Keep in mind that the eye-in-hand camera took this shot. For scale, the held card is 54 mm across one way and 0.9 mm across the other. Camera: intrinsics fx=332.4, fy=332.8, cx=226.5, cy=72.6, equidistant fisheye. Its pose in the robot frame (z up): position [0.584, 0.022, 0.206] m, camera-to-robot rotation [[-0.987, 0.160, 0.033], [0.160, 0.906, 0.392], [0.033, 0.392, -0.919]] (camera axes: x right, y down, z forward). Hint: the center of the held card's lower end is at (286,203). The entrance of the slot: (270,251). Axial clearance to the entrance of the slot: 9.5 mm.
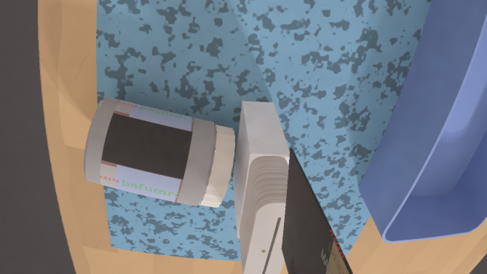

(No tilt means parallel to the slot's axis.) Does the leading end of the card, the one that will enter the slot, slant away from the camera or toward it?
away
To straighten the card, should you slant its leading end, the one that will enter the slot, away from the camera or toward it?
toward
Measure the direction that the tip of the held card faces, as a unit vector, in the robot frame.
[0.05, 0.13, -0.99]
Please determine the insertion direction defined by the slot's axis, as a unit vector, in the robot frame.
[0.00, 0.00, -1.00]
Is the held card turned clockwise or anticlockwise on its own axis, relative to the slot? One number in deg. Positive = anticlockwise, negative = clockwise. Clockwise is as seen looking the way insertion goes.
5
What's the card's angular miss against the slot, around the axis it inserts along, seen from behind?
5 degrees counterclockwise
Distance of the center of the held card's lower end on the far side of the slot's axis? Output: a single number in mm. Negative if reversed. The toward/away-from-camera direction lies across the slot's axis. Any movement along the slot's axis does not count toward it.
-45
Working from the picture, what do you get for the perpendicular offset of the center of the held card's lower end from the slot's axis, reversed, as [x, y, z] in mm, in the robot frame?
[9.2, 45.5, 0.0]
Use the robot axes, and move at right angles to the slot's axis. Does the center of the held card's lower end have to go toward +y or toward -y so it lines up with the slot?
+y
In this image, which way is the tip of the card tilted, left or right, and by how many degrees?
Left, 3 degrees
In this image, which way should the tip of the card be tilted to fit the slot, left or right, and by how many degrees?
Right, 3 degrees
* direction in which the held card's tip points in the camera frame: [-0.06, -0.26, 0.96]
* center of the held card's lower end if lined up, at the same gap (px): (272,265)
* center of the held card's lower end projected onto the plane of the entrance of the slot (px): (282,188)
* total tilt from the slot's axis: 8°
